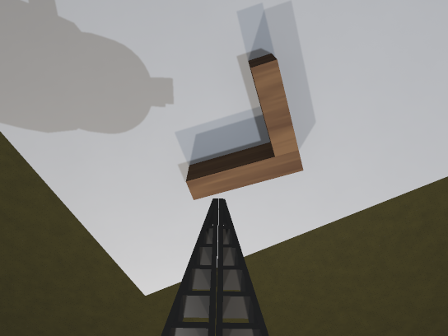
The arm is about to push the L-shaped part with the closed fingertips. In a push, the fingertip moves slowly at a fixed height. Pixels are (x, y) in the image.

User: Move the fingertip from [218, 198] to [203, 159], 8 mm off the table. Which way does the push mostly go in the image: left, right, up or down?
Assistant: up

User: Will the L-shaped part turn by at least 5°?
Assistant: Yes
